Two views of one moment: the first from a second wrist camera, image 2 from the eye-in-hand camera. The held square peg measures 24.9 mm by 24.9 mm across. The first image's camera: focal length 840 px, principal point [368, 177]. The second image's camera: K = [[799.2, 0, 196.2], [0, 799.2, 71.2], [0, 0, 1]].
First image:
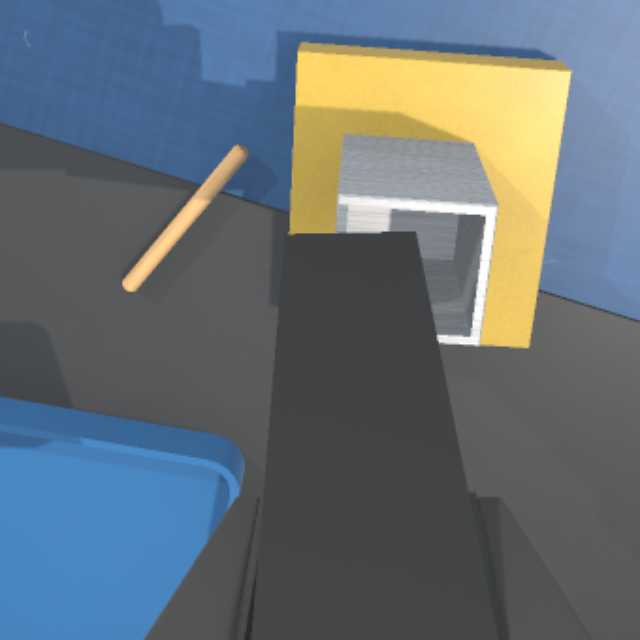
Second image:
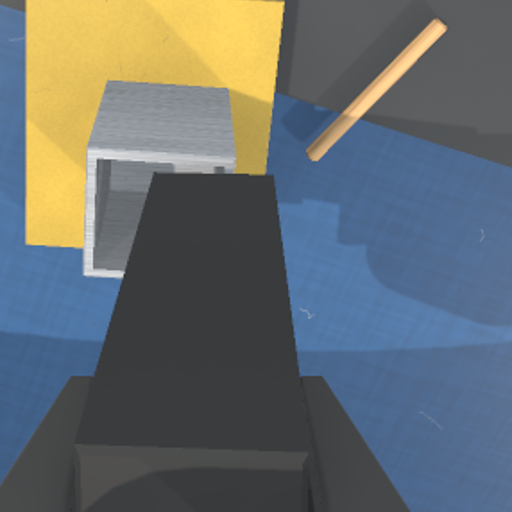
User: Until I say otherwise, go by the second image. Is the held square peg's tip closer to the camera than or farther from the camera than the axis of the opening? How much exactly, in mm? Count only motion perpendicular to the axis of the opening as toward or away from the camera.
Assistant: Closer, 1 mm

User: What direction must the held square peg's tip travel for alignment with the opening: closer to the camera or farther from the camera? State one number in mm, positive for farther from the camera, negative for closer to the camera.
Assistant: 1

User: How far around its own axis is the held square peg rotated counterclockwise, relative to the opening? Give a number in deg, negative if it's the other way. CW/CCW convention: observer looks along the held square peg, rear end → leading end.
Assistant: 4

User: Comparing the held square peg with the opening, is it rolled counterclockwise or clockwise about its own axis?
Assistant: Counterclockwise

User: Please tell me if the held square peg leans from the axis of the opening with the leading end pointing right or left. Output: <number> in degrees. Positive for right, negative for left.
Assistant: 3

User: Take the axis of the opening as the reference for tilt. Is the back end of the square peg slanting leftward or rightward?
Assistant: It slants leftward.

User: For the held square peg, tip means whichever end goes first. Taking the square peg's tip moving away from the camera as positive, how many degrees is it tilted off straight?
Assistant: 6°

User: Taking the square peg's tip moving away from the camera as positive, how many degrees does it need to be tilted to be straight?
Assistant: -6°

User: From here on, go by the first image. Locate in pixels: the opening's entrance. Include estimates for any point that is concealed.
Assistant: [411, 273]

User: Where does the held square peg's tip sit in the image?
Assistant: [350, 285]

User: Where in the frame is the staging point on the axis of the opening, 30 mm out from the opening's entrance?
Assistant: [419, 351]

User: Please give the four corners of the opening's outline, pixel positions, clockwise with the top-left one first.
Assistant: [348, 206], [486, 215], [470, 336], [339, 328]

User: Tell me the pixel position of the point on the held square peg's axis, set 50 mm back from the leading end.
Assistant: [361, 478]

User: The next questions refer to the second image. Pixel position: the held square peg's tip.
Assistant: [213, 227]

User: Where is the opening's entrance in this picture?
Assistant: [157, 219]

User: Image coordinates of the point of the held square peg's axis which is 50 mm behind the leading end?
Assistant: [203, 364]

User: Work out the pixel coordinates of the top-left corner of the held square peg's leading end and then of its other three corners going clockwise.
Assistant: [157, 174], [269, 176], [267, 279], [158, 276]

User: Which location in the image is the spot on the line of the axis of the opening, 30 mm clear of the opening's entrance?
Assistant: [149, 302]

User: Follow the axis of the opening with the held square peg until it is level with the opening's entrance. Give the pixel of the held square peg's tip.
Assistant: [212, 217]

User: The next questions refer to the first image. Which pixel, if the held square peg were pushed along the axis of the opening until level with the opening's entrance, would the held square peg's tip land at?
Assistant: [351, 275]

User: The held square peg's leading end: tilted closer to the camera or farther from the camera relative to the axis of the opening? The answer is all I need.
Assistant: Closer

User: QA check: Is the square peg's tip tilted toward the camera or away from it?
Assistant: The tip is tilted 7° toward the camera.
